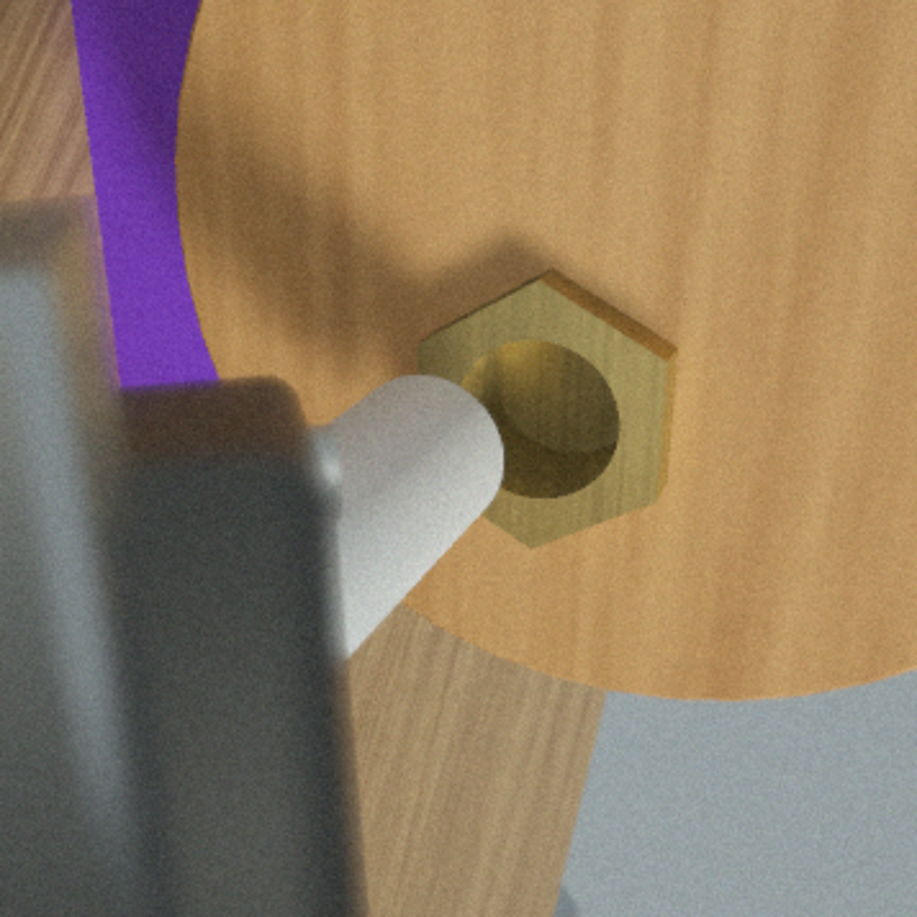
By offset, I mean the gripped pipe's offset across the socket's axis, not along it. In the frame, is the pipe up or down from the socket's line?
It's down from the line in the frame.
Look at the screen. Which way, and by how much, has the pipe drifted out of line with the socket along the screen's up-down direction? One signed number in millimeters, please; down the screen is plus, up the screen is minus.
+2.0 mm
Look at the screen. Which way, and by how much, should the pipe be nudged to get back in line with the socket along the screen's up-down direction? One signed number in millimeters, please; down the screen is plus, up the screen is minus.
-2.0 mm
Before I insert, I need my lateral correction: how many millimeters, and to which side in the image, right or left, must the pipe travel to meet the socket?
9.7 mm, right
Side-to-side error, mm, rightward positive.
-9.7 mm
